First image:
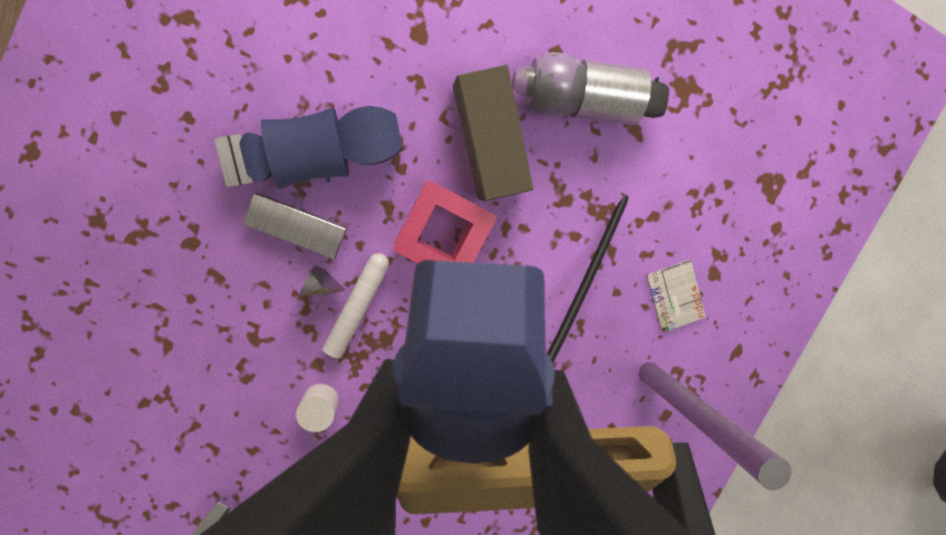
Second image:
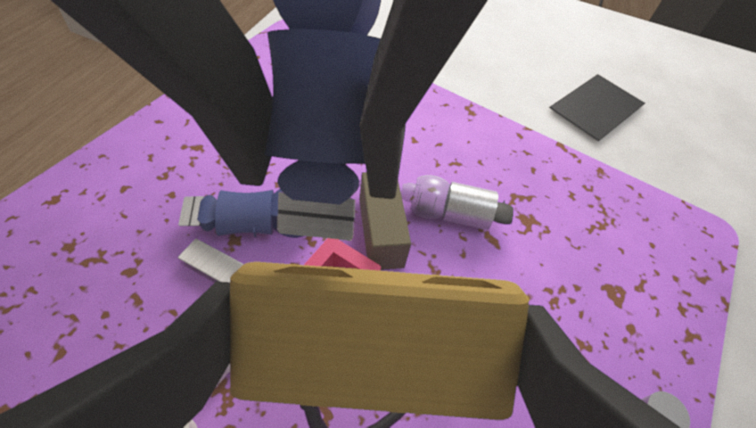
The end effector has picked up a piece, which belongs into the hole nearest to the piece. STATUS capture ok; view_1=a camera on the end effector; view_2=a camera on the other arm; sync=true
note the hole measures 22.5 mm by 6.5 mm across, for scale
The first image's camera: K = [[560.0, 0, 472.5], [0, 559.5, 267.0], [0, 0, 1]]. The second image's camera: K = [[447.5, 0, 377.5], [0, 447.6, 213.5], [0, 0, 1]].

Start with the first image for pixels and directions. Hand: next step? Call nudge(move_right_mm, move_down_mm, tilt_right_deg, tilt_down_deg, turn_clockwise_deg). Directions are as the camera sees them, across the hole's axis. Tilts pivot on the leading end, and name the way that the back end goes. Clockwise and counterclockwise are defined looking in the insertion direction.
nudge(-0.3, 0.0, 0, 0, -6)
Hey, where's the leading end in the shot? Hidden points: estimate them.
(469, 445)
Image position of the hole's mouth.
(467, 456)
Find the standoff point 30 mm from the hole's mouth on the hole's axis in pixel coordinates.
(468, 423)
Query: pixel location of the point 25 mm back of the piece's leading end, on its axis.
(470, 415)
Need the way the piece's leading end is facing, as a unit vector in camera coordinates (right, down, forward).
[-0.02, 0.55, 0.84]
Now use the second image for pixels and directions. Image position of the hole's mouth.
(314, 271)
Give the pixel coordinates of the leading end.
(317, 234)
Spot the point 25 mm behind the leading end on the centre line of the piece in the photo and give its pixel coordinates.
(321, 145)
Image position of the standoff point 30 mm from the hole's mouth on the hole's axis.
(318, 166)
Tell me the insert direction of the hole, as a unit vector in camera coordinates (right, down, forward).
[-0.07, 0.98, 0.20]
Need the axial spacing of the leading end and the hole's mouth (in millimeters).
11
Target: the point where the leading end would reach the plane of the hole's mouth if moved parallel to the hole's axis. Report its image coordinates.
(315, 271)
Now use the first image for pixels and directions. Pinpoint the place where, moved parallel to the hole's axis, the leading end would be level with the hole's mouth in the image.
(468, 456)
